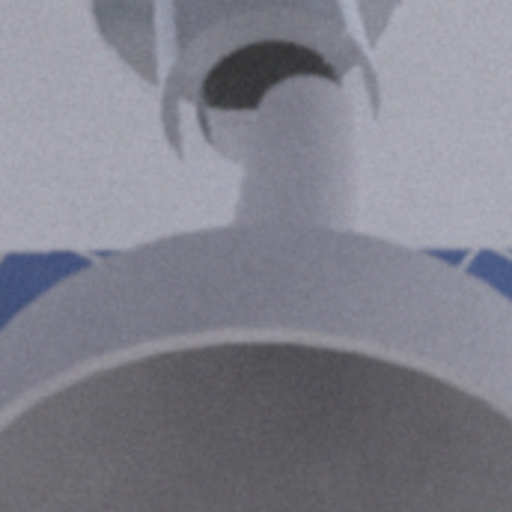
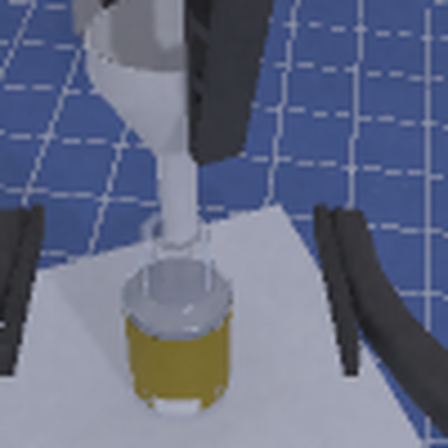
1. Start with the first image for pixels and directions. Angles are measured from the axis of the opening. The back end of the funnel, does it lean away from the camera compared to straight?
No
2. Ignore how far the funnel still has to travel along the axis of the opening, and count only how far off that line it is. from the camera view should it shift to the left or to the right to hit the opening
to the left
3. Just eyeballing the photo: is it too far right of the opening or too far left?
It's too far right.
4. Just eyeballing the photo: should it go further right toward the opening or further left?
It should go further left.
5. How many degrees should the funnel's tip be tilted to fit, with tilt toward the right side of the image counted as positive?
-7°
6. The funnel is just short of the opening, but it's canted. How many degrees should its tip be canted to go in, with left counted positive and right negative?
+7°
